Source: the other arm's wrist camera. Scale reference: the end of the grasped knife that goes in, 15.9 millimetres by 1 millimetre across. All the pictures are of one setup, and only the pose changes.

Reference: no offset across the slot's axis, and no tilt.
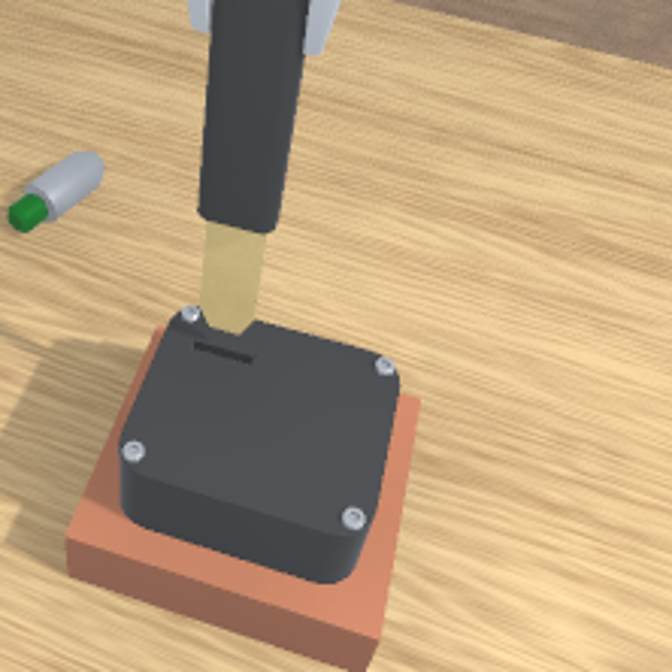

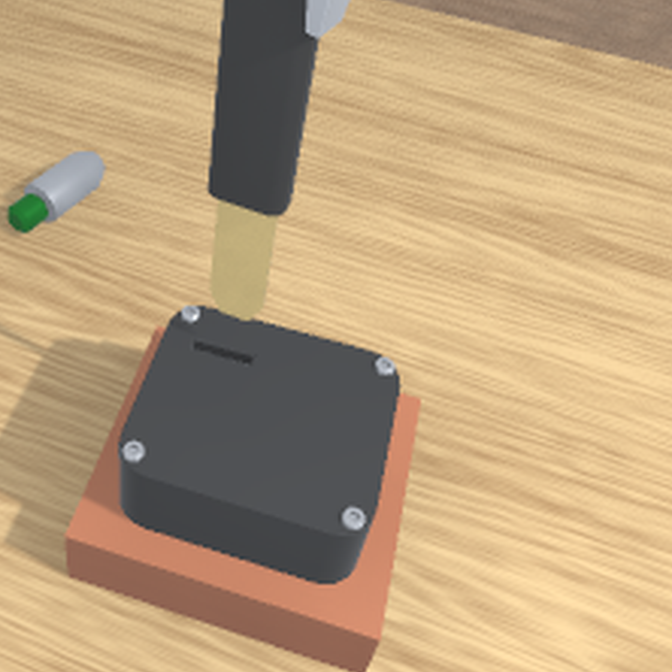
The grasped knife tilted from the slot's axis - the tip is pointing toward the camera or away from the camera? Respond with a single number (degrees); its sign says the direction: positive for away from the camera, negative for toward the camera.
0
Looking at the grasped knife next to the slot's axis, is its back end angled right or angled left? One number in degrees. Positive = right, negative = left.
0
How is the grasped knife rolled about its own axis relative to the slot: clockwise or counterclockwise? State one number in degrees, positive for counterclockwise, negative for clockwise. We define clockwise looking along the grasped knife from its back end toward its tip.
-7
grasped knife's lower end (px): [234, 315]

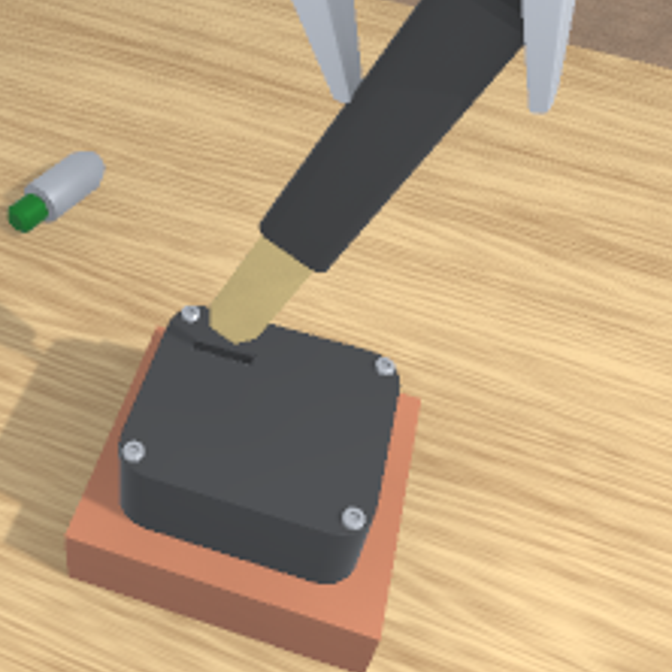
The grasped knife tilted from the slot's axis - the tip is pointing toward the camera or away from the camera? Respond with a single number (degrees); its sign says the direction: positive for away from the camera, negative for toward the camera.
4
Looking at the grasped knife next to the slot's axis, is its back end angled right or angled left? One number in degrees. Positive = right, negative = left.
19
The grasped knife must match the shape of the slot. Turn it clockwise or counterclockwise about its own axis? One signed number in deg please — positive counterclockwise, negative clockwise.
9
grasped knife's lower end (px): [222, 334]
